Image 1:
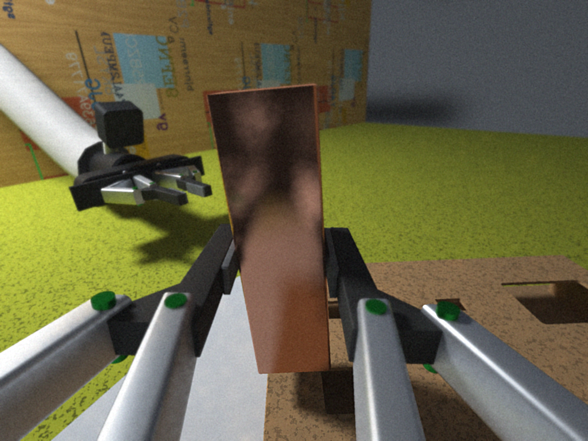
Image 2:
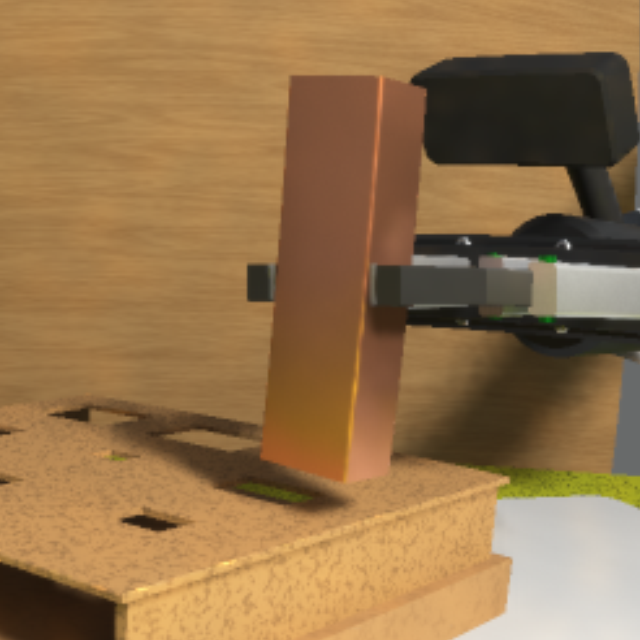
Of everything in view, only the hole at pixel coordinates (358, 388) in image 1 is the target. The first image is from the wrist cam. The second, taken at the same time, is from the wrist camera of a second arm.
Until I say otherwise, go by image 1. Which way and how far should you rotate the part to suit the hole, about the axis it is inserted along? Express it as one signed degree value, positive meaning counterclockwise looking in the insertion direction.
+2°
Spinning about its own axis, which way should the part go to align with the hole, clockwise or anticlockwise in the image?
It should go anticlockwise.
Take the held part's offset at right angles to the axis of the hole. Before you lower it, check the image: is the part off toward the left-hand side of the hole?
Yes
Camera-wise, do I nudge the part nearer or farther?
nearer
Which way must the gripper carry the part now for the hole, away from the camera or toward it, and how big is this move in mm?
Toward the camera, 5 mm.
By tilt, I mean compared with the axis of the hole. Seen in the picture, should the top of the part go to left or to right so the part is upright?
right
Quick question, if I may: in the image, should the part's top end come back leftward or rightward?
It should come back 3° rightward.
